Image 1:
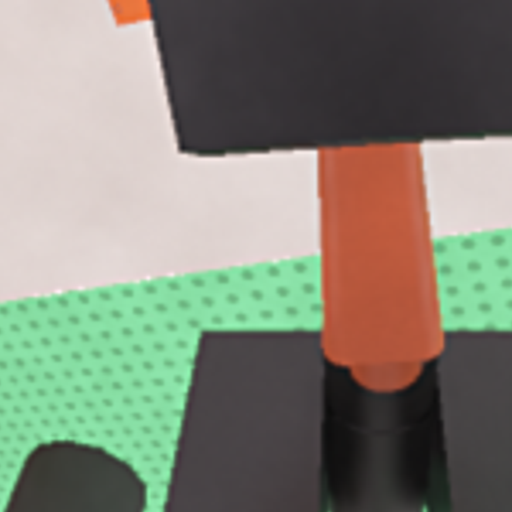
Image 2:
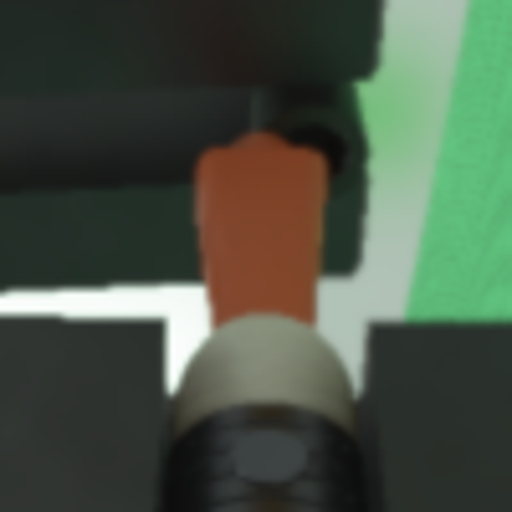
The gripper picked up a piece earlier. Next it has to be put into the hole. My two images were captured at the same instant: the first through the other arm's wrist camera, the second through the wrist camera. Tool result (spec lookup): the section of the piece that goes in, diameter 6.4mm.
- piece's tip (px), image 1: (386, 366)
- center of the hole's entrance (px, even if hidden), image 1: (381, 335)
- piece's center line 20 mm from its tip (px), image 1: (372, 180)
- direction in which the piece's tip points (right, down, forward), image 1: [0.08, 0.75, 0.65]
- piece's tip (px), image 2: (260, 162)
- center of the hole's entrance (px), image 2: (311, 156)
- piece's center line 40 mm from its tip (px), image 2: (264, 461)
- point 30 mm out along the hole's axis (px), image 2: (344, 384)
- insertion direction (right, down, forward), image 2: [-0.01, -0.64, 0.76]
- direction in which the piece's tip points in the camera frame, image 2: [0.04, -0.58, 0.81]
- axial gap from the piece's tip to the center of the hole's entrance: 0.000 m
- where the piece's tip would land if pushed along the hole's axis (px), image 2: (260, 159)
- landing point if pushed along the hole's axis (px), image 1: (386, 369)

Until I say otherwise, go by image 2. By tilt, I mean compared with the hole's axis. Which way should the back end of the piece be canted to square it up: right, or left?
It should be canted right.

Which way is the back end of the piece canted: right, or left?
It's canted left.

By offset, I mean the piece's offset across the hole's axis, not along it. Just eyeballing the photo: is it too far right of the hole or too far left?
It's too far left.

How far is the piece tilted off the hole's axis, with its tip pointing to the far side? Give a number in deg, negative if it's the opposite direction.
5

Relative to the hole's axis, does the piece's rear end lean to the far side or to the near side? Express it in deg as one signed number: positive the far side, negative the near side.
-5

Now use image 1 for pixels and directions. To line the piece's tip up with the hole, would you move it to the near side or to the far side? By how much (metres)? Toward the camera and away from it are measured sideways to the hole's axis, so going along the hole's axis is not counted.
far side, 0.005 m

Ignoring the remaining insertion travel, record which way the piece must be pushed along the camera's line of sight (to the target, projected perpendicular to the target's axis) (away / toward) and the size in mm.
Away, 5 mm

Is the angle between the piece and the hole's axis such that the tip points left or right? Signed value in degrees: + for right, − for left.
4
